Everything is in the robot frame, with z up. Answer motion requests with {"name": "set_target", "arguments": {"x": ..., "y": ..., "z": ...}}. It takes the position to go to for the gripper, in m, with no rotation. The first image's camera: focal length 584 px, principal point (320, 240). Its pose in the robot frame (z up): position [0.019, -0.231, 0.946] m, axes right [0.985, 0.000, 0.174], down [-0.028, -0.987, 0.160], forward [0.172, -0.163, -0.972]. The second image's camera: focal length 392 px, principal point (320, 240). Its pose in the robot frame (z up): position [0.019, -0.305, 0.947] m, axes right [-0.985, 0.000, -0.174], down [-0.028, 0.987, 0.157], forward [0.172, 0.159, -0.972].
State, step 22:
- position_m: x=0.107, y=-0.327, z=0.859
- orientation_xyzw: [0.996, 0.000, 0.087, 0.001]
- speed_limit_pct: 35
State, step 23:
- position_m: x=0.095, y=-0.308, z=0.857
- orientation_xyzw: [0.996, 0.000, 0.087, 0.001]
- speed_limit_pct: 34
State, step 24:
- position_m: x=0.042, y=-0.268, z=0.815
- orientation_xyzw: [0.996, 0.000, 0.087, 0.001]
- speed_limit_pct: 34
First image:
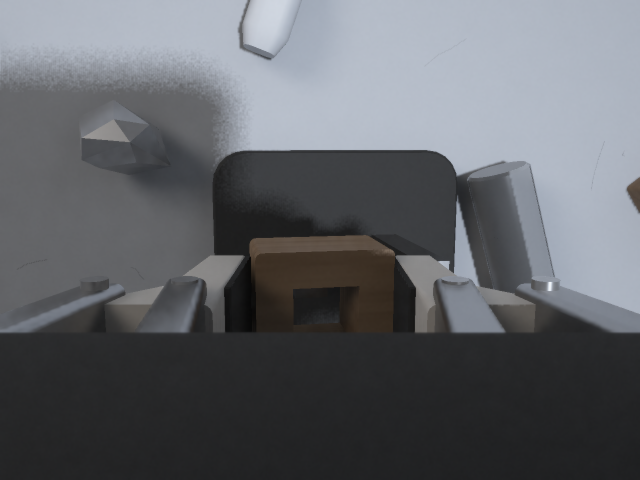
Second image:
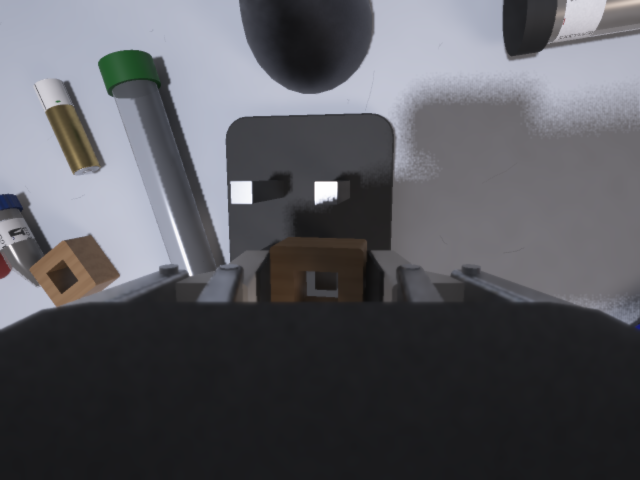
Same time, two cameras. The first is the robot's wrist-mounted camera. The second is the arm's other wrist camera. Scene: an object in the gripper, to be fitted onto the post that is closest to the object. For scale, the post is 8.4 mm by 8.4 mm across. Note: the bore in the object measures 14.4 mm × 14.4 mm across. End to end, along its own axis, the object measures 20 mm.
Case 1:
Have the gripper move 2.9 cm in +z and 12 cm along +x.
{"name": "set_target", "arguments": {"x": 0.162, "y": -0.268, "z": 0.844}}

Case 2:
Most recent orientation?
[0.996, 0.000, 0.087, 0.001]
